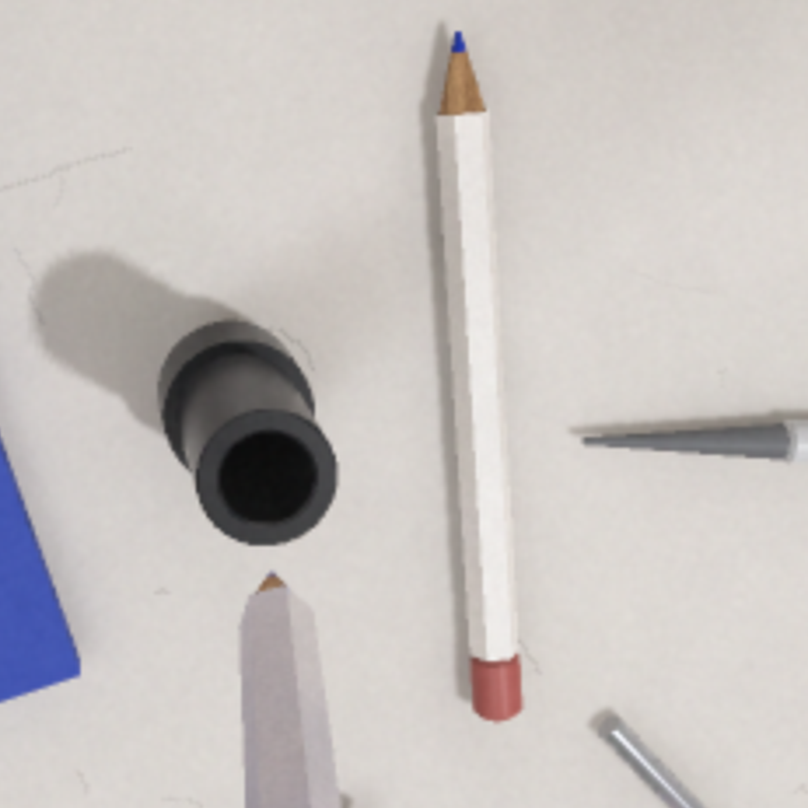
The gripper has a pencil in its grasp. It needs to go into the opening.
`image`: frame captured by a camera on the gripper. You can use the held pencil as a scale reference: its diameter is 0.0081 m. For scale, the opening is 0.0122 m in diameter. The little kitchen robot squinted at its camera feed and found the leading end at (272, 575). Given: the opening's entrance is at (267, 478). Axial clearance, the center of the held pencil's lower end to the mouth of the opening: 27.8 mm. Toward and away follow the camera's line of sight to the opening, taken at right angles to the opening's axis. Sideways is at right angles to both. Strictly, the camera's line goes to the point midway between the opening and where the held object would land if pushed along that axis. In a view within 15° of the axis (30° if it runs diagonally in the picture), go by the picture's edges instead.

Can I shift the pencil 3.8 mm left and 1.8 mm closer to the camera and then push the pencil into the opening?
Not yet. That move goes the wrong way. Tilt the pencil's back end 6° right, pivoting on its leading end. Shift the pencil 3.8 mm right and 1.8 mm closer to the camera. Then push it straight in.

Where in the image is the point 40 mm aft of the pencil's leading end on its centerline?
(287, 750)

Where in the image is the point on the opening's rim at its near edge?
(250, 436)

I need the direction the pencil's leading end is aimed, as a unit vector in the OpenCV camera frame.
[-0.04, -0.31, 0.95]

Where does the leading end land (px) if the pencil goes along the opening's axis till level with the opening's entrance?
(245, 502)

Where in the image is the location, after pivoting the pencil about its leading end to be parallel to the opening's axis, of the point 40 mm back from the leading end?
(328, 724)
